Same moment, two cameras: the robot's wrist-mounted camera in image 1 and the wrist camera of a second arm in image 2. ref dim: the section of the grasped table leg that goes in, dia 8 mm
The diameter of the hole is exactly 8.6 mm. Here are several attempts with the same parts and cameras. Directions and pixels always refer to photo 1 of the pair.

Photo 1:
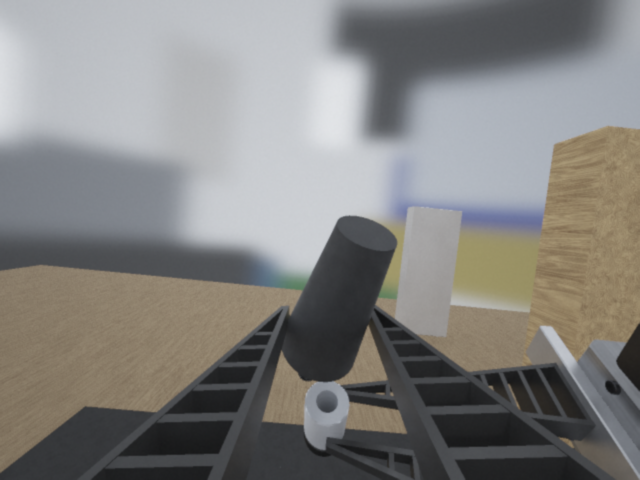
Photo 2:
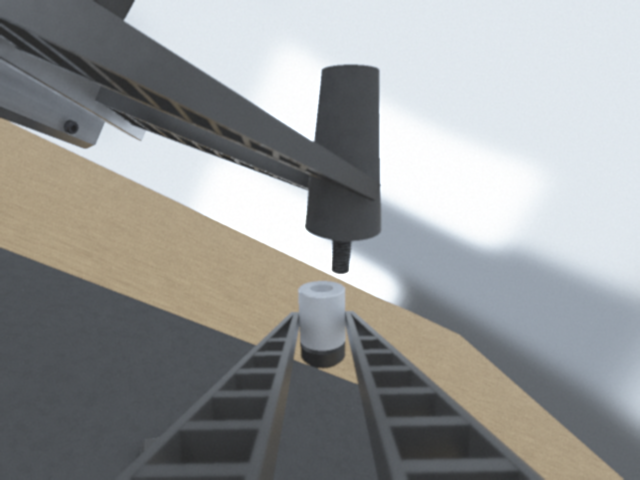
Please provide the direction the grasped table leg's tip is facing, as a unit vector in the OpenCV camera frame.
[-0.27, 0.82, 0.51]

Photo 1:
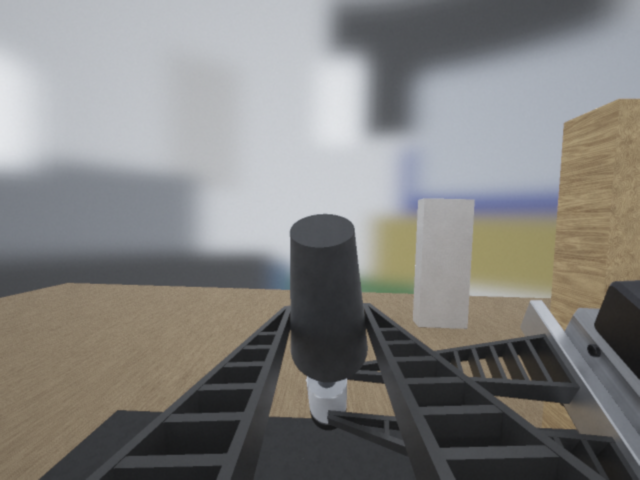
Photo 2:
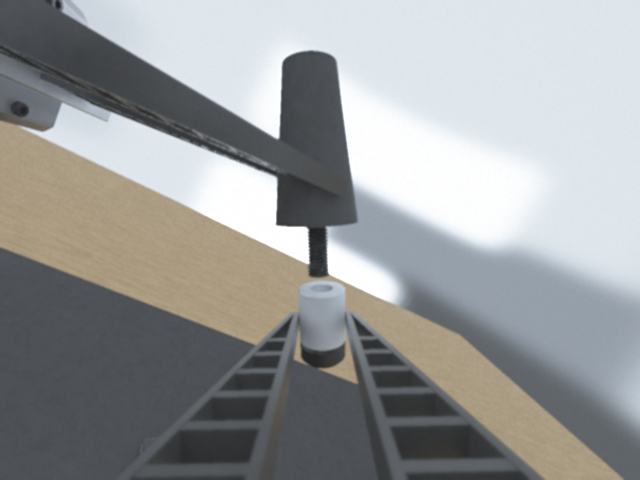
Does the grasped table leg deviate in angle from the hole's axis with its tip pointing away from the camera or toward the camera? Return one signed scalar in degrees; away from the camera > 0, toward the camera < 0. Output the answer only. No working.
+1
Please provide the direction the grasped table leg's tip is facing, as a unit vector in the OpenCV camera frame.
[0.06, 0.84, 0.55]
